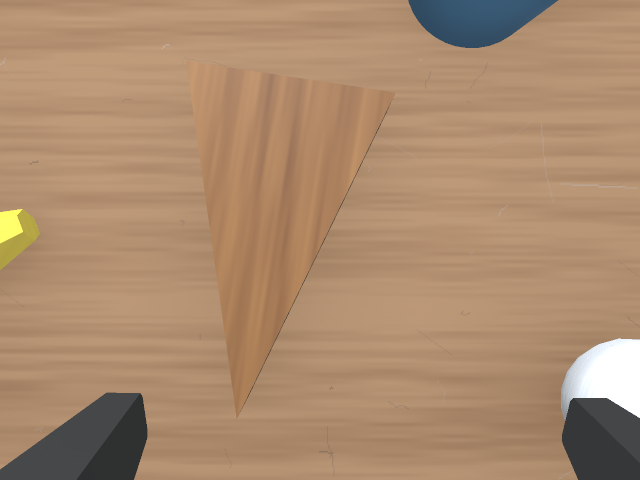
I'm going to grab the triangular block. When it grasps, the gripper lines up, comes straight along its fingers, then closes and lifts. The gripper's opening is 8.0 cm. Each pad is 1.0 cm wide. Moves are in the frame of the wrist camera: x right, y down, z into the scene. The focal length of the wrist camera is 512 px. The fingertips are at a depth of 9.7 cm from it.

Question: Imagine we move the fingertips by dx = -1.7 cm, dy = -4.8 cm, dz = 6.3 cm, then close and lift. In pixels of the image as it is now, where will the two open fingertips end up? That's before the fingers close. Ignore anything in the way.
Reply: [158, 193] and [413, 195]

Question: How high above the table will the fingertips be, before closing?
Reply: 1.6 cm

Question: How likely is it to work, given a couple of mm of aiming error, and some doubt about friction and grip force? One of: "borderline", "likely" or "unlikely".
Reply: likely
